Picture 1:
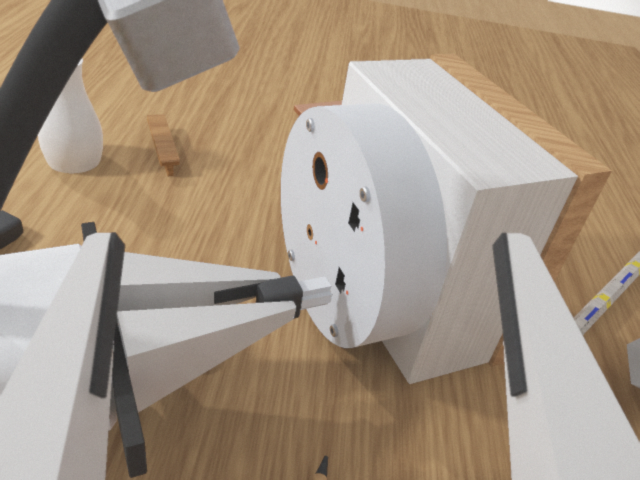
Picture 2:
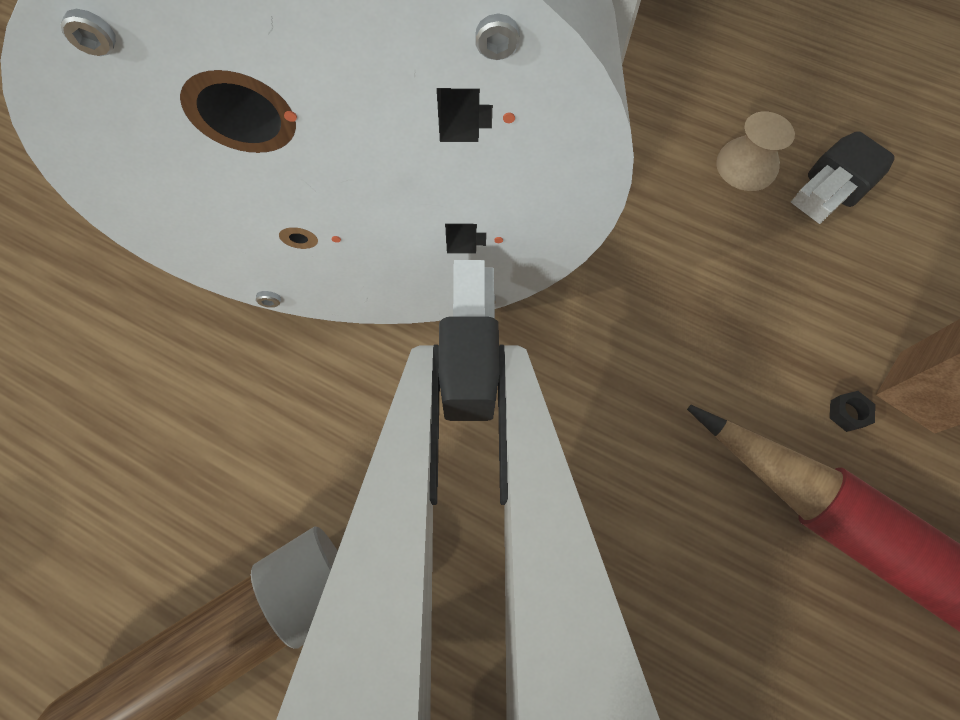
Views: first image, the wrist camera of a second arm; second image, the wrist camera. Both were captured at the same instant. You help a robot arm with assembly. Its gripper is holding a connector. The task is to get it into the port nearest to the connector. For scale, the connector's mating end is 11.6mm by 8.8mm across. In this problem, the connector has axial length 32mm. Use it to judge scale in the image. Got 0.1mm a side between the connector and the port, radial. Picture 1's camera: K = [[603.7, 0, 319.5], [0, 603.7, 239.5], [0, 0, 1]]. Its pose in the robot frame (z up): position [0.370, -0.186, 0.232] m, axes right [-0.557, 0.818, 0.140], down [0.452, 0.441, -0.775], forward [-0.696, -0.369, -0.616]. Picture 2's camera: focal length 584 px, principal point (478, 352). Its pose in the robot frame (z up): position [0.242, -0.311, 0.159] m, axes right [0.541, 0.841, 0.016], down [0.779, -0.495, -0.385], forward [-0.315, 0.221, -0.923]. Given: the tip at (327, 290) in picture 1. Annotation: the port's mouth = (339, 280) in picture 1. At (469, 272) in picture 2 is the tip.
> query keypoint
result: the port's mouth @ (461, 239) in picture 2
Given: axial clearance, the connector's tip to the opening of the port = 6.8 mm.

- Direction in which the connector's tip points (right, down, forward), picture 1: [0.91, -0.15, 0.38]
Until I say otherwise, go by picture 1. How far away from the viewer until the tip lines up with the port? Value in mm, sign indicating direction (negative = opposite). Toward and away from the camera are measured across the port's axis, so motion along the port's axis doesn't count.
-1.1
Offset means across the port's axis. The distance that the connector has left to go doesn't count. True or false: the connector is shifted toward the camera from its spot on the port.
False
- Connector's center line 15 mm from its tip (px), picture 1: (296, 296)
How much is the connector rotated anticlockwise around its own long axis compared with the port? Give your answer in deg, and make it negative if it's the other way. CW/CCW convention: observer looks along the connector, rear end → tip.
0
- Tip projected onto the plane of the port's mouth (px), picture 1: (340, 287)
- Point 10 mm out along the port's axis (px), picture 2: (460, 277)
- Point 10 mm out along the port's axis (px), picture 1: (320, 283)
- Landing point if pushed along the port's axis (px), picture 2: (469, 246)
